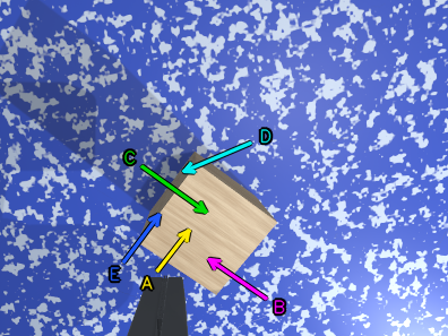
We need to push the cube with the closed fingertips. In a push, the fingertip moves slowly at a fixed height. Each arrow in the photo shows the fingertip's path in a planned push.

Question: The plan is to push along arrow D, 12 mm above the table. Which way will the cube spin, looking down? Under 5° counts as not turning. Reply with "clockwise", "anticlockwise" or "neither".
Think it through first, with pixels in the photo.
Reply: The push goes from (250, 143) to (184, 171).
In the photo, it goes mostly left.
The center of mass is at (204, 216). Projected to the push's height, it's at (203, 210).
The push's line passes above the center of mass.
Pushing left, above the center of mass, turns it counterclockwise.
Answer: anticlockwise
